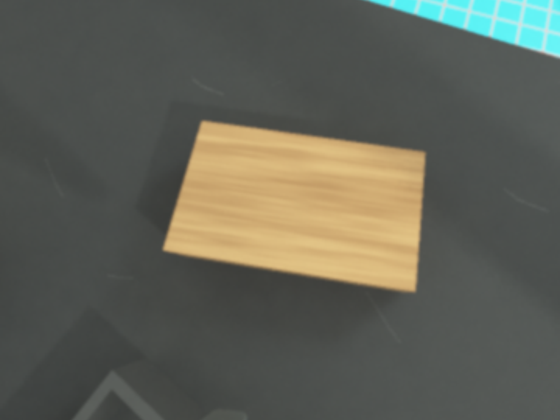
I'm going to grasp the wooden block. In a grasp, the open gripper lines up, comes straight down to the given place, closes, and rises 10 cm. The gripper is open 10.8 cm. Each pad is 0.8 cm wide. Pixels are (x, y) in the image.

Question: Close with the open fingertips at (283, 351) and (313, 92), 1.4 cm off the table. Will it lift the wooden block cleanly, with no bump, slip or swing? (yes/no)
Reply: yes
